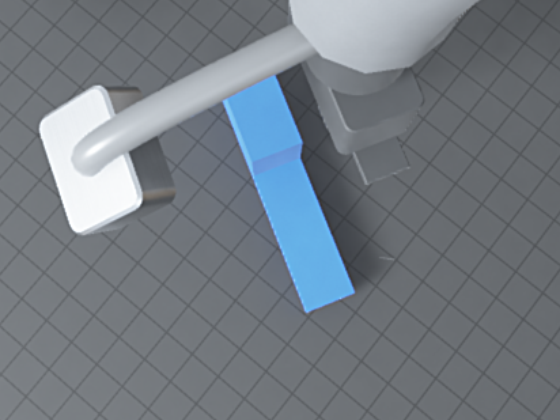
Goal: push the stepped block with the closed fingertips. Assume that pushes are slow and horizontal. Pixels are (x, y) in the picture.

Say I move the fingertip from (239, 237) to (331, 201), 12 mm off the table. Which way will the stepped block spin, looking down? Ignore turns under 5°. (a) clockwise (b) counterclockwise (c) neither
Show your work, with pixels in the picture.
In the picture, it goes mostly right.
The center of mass is at (270, 149).
The push's line passes below the center of mass.
Pushing right, below the center of mass, turns it counterclockwise.
Answer: b
